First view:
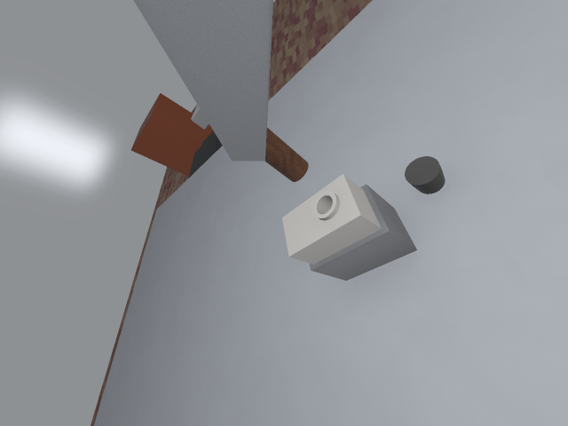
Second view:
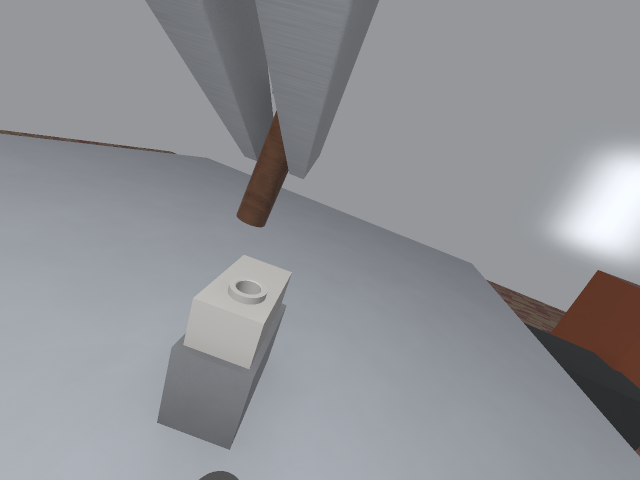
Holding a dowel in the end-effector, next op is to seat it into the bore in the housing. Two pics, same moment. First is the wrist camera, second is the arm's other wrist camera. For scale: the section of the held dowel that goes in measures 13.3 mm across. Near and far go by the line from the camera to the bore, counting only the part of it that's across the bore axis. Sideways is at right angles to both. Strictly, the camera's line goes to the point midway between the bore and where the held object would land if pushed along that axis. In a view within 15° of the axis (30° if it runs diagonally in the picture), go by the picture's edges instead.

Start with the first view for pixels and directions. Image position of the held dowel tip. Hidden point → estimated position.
(299, 171)
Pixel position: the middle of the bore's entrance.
(323, 204)
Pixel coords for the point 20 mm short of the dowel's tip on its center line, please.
(271, 149)
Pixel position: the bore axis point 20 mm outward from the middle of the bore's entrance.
(304, 193)
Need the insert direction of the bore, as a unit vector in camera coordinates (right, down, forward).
[0.70, 0.34, 0.62]
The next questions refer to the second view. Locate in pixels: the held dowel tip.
(251, 219)
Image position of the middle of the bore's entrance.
(249, 286)
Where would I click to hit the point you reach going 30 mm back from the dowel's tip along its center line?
(276, 157)
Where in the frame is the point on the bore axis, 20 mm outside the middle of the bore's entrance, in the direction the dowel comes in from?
(258, 254)
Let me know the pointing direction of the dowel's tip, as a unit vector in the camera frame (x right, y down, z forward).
[-0.44, 0.84, 0.32]
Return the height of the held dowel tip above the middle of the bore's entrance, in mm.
40.8 mm
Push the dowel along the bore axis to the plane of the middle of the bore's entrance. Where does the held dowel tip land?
(231, 295)
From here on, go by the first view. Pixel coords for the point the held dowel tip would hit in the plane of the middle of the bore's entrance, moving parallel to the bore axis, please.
(340, 199)
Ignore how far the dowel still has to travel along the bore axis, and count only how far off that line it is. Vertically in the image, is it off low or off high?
High
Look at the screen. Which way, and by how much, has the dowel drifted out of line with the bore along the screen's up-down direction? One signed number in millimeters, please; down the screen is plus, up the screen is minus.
-8.8 mm
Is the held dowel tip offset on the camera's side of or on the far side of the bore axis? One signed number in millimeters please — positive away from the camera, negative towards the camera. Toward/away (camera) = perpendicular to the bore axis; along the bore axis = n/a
-10.2
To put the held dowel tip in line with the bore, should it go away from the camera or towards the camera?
Away
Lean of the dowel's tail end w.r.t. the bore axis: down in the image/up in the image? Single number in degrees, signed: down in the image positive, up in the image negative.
-4
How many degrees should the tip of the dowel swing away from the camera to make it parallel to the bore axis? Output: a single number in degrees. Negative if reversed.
6
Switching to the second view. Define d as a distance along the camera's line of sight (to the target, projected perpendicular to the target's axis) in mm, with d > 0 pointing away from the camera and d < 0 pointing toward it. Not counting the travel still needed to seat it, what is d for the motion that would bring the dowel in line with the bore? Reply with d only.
11.1
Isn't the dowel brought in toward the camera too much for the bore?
Yes
